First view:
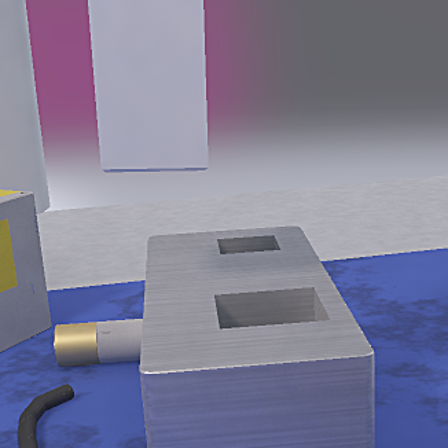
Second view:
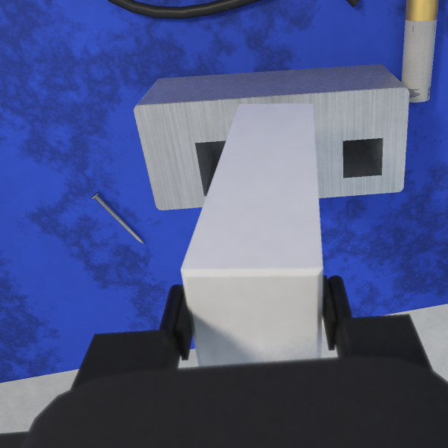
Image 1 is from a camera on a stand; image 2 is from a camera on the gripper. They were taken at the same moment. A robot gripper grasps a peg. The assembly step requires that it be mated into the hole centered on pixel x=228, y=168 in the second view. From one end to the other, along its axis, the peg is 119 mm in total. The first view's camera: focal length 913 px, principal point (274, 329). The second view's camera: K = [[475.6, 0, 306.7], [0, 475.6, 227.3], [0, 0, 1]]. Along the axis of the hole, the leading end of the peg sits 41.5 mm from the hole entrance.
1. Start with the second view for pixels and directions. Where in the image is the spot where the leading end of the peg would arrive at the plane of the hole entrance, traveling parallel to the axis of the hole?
(275, 110)
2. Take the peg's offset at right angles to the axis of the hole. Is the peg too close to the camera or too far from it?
Too close
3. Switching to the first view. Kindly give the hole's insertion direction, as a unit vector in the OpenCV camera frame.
[0.04, 0.94, 0.35]
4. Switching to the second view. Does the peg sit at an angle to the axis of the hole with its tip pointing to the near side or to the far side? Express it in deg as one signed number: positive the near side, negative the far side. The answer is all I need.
3
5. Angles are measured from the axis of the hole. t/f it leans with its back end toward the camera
false
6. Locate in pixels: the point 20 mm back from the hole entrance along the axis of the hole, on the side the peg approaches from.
(226, 183)
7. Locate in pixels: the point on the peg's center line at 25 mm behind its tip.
(274, 160)
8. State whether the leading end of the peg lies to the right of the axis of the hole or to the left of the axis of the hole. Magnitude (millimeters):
23 mm right
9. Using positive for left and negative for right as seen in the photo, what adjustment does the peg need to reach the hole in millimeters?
+23 mm
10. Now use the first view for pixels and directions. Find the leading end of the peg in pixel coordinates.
(157, 160)
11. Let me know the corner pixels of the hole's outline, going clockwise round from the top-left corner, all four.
(214, 294), (313, 287), (330, 320), (219, 329)
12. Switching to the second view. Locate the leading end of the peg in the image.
(277, 137)
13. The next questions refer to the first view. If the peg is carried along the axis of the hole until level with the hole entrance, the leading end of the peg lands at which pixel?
(168, 286)
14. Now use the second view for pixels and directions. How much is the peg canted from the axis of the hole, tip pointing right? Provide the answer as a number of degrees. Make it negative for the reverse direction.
4
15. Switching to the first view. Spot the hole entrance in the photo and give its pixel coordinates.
(269, 306)
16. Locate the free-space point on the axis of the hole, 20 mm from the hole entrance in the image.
(266, 242)
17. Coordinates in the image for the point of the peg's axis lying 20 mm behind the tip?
(154, 94)
